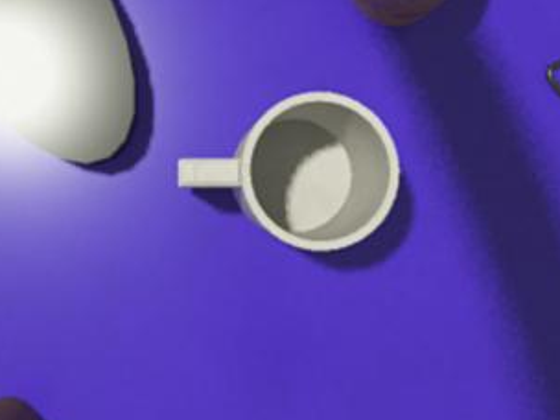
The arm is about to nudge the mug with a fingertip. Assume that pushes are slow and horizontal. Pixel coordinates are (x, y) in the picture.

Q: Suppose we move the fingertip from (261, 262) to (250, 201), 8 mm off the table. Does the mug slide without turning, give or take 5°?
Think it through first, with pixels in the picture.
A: In the picture, it goes mostly up.
The center of mass is at (290, 173). Projected to the push's height, it's at (283, 175).
The push's line passes left of the center of mass.
Pushing up, left of the center of mass, turns it clockwise.
Answer: No.
